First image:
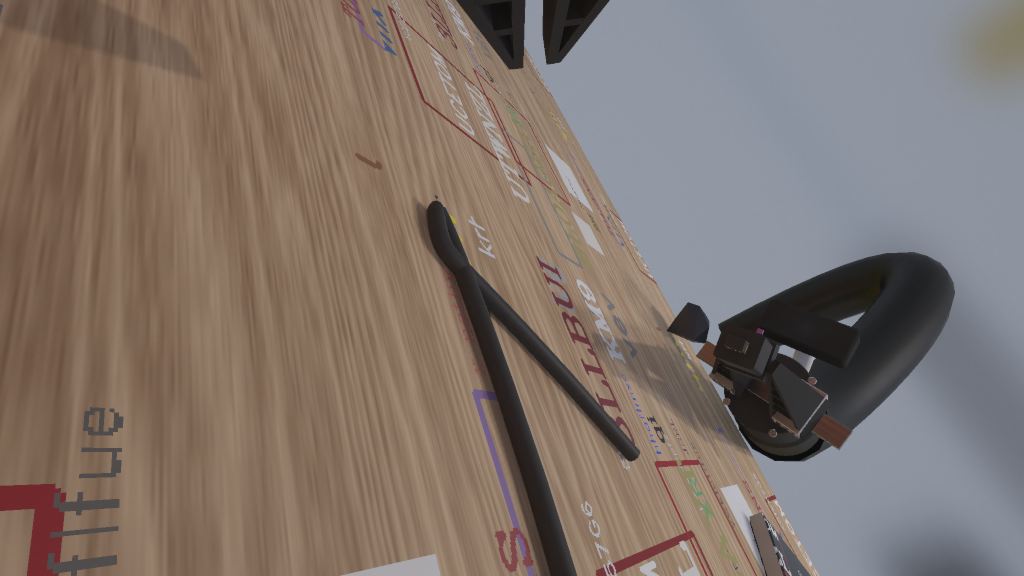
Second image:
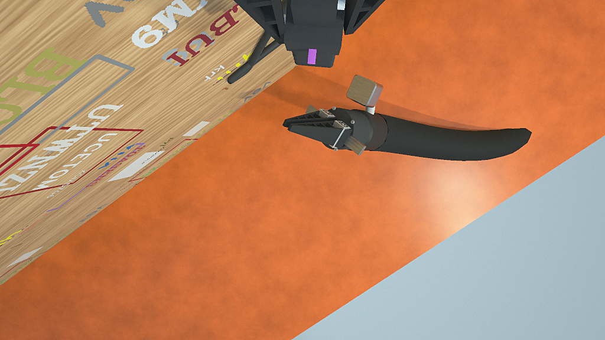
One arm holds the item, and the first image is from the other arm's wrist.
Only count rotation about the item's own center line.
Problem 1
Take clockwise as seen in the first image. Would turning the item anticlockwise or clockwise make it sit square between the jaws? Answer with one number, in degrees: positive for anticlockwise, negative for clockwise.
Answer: -13
